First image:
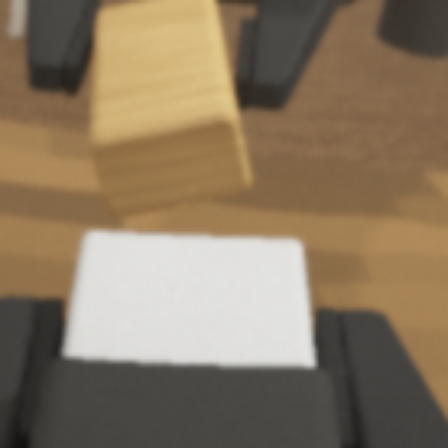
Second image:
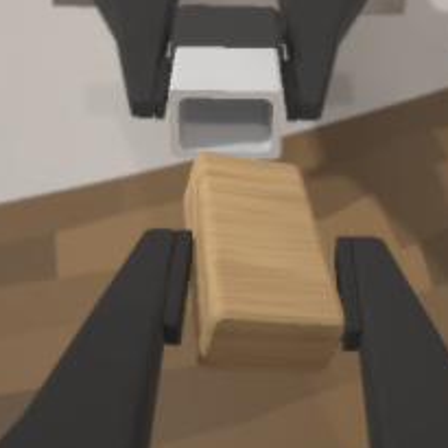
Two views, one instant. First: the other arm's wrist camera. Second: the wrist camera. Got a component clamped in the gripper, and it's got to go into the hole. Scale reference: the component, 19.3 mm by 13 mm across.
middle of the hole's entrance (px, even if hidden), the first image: (190, 296)
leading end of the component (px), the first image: (171, 170)
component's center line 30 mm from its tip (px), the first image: (162, 56)
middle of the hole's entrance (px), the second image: (225, 125)
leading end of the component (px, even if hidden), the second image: (241, 184)
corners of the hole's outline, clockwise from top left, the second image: (177, 97), (273, 99), (271, 152), (179, 150)
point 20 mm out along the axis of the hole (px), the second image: (225, 185)
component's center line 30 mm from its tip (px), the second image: (264, 309)
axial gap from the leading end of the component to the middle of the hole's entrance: 22 mm
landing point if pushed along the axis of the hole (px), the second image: (239, 119)
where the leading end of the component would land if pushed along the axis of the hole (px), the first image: (164, 284)
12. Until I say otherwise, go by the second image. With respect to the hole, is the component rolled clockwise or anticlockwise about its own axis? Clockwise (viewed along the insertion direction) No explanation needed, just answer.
clockwise
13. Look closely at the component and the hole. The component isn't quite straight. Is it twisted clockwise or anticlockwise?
clockwise
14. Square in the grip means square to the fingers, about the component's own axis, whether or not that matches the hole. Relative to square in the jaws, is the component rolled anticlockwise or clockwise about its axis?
clockwise
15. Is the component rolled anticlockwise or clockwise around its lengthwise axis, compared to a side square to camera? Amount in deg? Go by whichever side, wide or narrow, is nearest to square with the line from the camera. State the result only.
clockwise, 22°
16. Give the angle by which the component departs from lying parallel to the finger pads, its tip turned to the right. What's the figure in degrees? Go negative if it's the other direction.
-9
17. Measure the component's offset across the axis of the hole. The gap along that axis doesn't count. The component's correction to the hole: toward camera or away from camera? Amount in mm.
Away from camera, 2 mm.
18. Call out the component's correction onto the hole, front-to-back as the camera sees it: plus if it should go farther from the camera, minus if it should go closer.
+2 mm
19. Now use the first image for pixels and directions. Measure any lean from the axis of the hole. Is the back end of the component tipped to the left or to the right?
left
